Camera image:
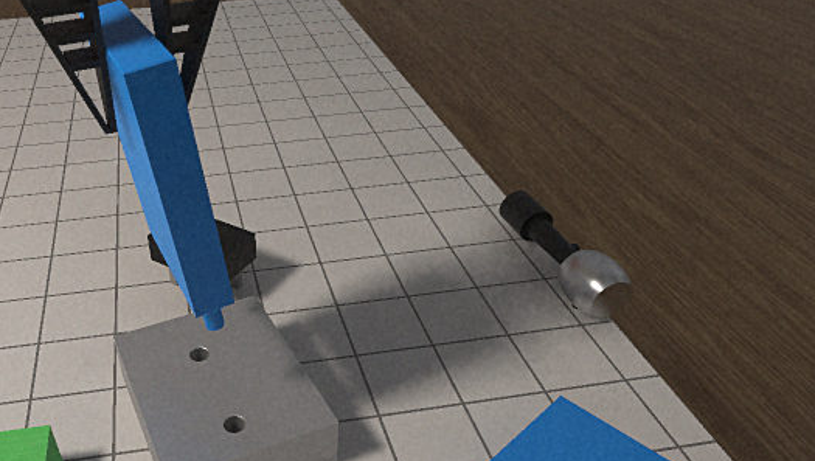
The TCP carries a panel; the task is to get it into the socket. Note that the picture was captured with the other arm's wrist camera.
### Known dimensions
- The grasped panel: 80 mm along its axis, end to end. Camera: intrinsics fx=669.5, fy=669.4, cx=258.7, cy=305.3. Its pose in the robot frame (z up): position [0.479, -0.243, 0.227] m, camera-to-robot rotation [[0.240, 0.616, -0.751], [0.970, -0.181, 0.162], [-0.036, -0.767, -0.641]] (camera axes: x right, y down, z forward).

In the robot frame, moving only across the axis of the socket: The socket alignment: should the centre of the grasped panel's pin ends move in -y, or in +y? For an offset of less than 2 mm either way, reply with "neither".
neither

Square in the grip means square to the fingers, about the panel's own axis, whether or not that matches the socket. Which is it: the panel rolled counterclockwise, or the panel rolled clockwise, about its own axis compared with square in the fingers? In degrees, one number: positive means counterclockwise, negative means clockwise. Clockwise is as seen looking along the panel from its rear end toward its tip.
0

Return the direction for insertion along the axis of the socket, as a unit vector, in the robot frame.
[0.00, 0.00, -1.00]

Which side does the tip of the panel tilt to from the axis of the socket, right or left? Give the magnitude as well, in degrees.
7° right

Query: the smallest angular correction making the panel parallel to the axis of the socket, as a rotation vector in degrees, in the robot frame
[-7, -1, 0]

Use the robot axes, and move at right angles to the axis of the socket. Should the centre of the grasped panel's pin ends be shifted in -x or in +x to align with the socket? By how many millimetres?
12.1 mm +x

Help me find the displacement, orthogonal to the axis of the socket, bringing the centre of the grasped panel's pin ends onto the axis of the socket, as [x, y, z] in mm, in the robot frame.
[12.1, 1.2, 0.0]

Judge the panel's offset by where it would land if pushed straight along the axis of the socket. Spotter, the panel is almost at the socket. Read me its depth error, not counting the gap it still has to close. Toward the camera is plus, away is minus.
-12.0 mm

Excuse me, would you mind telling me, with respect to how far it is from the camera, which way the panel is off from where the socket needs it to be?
Too far from the camera
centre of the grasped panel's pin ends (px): (197,292)
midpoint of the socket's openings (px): (215,387)
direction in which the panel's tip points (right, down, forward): [0.15, 0.73, 0.66]
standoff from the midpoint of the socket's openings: 29.9 mm
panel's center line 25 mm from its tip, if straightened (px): (188,224)
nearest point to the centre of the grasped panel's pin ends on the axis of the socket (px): (208,317)
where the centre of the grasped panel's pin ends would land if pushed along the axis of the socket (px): (205,362)
